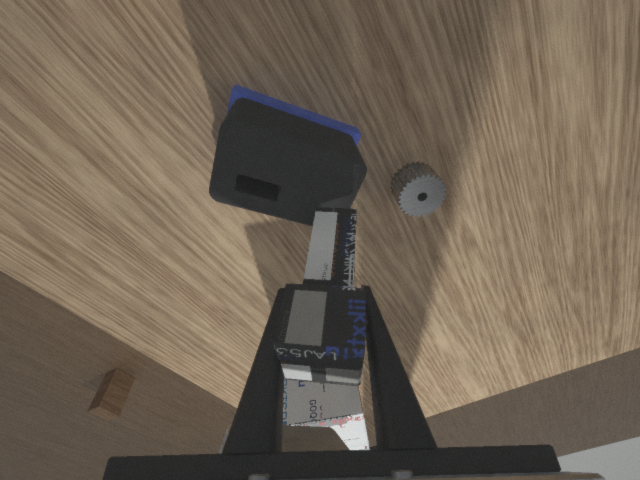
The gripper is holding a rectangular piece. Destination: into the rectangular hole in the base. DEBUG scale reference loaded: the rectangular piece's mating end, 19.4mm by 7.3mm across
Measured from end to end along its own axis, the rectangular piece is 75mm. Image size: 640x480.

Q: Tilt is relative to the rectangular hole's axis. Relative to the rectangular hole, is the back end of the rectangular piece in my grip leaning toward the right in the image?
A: No
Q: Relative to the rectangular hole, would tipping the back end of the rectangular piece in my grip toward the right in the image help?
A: Yes
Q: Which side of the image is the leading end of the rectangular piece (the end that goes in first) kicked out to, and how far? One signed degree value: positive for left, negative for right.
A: -10.4°
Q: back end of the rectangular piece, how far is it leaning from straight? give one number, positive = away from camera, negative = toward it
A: +9.5°
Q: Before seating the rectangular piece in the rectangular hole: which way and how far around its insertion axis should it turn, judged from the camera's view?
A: clockwise 22.1°
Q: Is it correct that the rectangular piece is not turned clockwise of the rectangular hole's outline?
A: Yes
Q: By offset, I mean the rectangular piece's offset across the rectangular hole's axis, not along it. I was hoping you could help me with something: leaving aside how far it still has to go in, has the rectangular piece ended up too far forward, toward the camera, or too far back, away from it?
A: back
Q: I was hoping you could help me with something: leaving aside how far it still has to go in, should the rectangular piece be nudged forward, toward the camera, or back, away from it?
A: forward
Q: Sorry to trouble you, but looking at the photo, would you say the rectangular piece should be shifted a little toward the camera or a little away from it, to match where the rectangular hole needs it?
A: toward
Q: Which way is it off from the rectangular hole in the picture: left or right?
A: Right
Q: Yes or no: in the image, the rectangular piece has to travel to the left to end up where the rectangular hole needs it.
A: Yes
